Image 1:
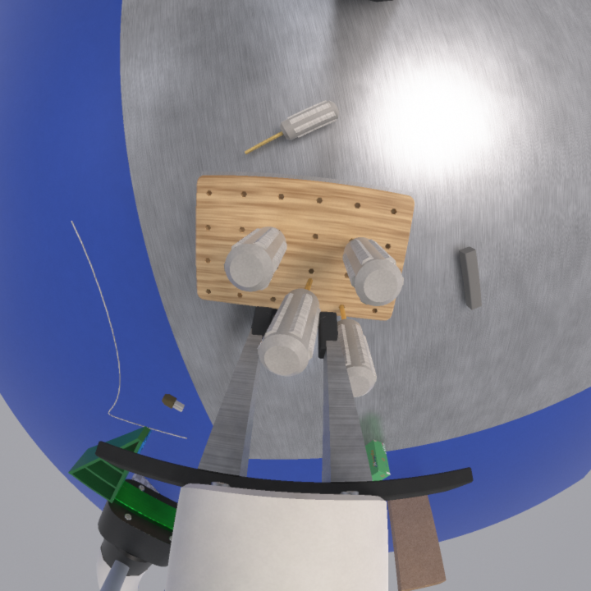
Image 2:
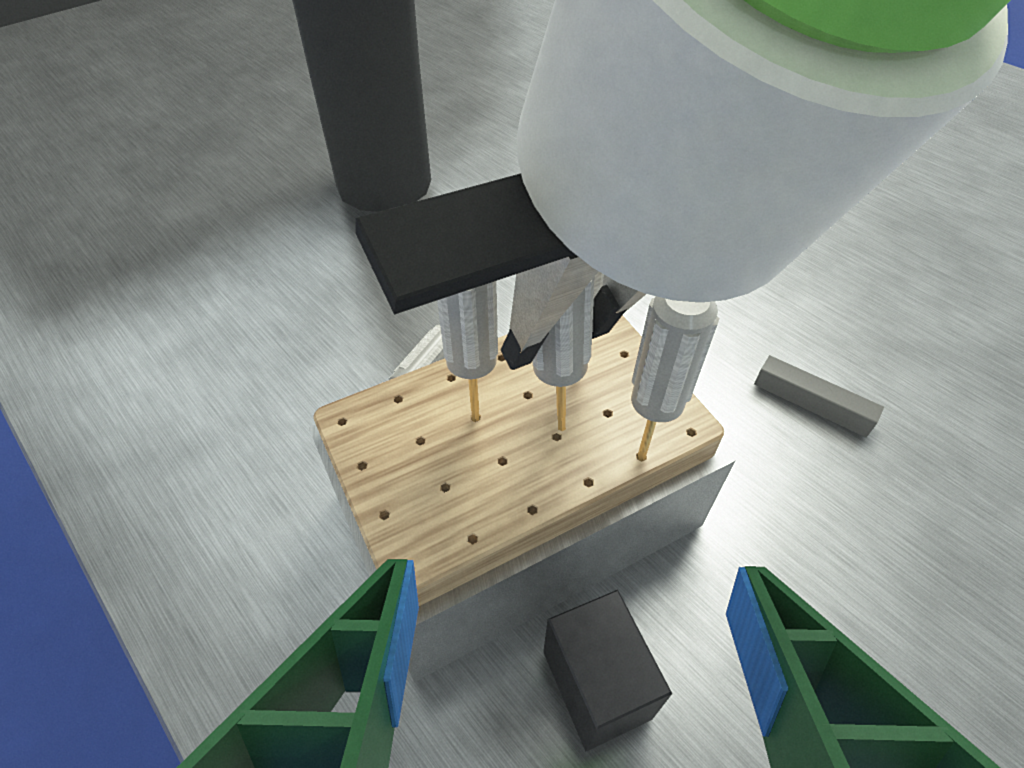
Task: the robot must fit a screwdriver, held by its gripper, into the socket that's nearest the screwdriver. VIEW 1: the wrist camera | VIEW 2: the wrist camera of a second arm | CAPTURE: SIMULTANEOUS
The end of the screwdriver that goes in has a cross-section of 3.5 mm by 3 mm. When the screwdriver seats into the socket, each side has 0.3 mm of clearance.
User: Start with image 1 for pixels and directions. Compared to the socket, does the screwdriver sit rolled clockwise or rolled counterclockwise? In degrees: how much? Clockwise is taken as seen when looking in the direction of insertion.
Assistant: Can't tell exactly from this view: probably between 5 degrees clockwise and 26 degrees counterclockwise. A closer look or another angle would help.
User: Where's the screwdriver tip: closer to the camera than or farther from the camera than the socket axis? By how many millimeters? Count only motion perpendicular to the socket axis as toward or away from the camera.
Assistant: Farther, 3.1 mm
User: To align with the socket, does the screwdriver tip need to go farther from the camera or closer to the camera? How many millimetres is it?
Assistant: Closer, 3.1 mm
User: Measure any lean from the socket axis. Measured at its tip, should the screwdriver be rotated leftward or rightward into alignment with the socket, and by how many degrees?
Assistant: Leftward, 5°
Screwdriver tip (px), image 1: [310, 280]
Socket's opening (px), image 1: [311, 271]
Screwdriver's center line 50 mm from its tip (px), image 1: [298, 312]
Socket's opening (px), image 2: [556, 436]
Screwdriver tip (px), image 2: [561, 427]
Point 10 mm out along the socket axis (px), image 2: [558, 422]
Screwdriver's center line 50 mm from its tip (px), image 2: [559, 348]
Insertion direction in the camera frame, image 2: [0.00, 0.63, 0.78]
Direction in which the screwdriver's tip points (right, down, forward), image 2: [0.08, 0.59, 0.81]
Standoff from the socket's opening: 10.2 mm
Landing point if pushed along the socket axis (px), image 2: [560, 442]
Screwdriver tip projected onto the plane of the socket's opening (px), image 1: [310, 275]
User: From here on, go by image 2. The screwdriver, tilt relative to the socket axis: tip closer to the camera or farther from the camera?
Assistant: Farther
